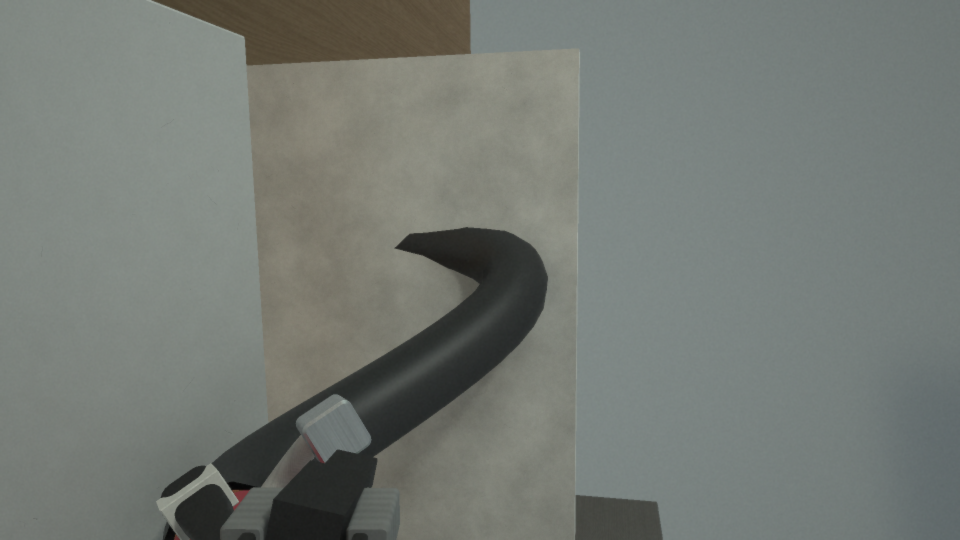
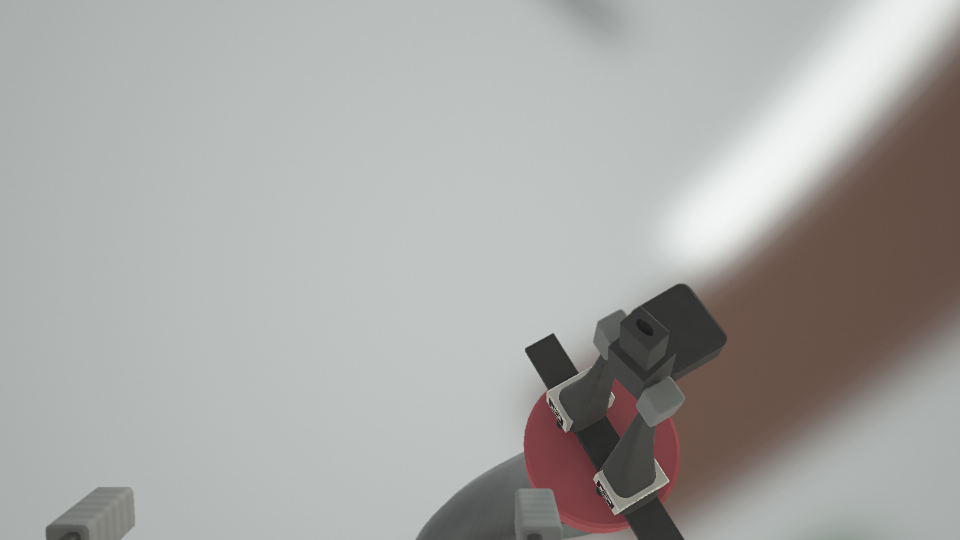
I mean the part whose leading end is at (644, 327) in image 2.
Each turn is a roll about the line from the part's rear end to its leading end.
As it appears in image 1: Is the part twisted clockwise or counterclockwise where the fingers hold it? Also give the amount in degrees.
clockwise, 11.3 degrees
